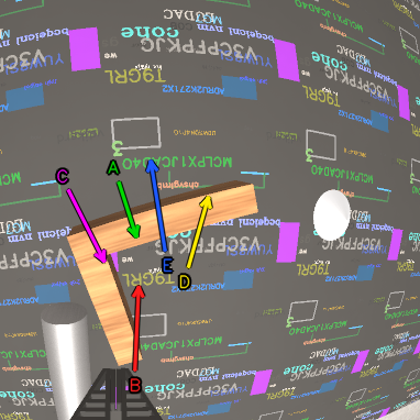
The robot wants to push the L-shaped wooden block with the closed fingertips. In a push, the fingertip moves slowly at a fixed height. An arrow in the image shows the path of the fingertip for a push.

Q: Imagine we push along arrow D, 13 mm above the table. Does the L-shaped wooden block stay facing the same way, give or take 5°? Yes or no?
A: No
